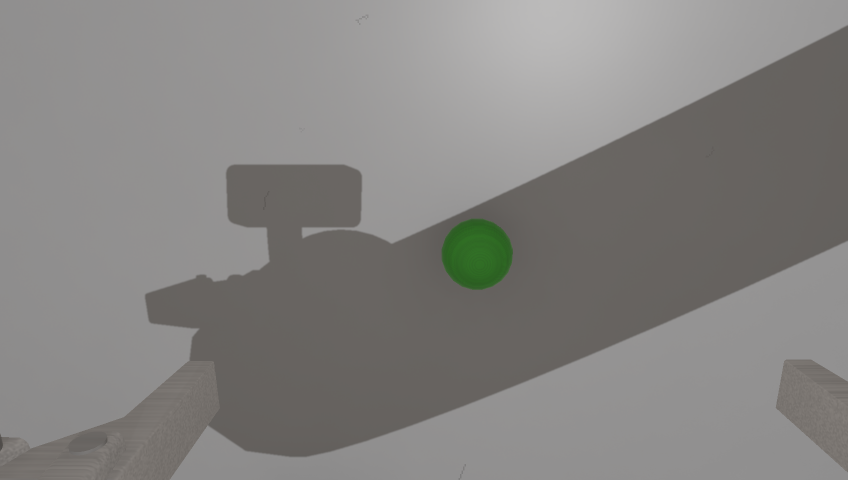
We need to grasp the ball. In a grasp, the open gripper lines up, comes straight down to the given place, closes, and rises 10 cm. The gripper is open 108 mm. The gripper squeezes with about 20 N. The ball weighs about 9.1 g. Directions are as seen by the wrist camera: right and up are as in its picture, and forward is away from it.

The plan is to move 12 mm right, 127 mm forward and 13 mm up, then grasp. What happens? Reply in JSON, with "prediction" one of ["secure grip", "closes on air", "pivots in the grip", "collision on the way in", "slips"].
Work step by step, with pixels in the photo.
Open fingertips: (358, 274) and (608, 273)
Their height above the table: 17 mm
Way in: clear.
The fingers overlap it by 13 mm from their tips.
Width at the pads: 28 mm
Once gripped, the pads press on it about 20° from head-on.
Weight: about 9.1 g
Center of mass: (476, 254), 8 mm horizontally from the middle of where it's gripped
The pads can hold that.
Answer: {"prediction": "secure grip"}
